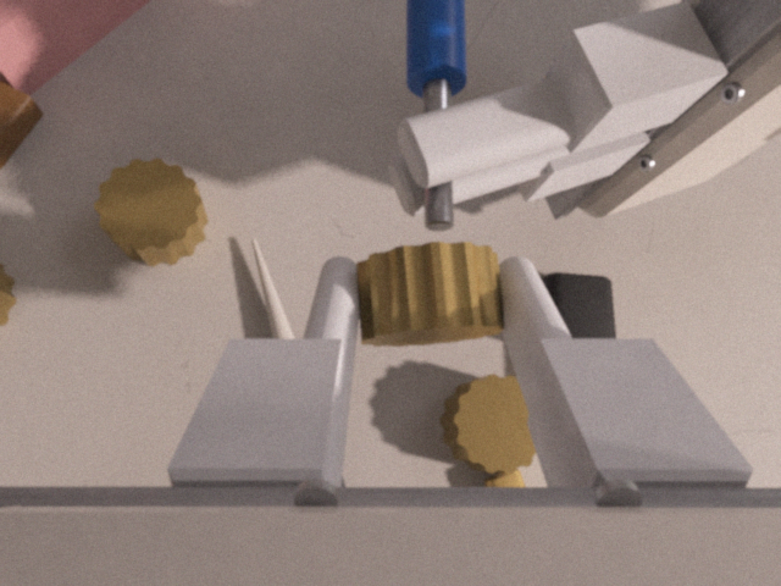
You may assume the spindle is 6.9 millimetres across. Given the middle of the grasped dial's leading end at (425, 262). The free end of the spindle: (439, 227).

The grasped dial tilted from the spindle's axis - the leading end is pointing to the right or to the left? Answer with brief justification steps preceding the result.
Leading end at (425, 262)
10 mm back along its center line: (429, 304)
If it were straight, that would be at (426, 304)
The difference has a component of 3.6 px to the right
At about 4.37 px/mm, that's 3.6 / 4.37 = 0.8 mm
Its rear end leans asin(0.8 / 10) = 5° that way, so its leading end points to the left
=> left
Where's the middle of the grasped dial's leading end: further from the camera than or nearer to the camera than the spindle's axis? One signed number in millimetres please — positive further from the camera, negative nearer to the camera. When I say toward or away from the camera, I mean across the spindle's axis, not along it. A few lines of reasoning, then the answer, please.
Leading end at (425, 262), spindle at (439, 227)
Gap along the axis ≈ 8.2 mm
Pushed straight on, it lands at (425, 228)
Its miss has a component of 1.1 px further from the camera
Scale that way ≈ 1.33 px/mm
Offset = 1.1 / 1.33 = 0.8 mm
=> 0.8
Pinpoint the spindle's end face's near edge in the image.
(439, 223)
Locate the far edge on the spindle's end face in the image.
(439, 231)
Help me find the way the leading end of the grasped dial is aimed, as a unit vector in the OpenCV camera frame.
[-0.08, -0.98, 0.20]
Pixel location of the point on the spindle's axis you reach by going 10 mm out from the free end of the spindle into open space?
(439, 269)
